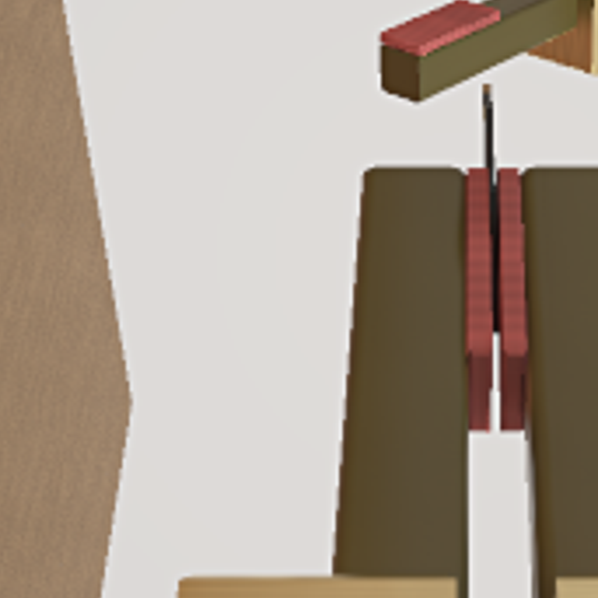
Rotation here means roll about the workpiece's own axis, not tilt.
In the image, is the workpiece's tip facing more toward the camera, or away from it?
Away
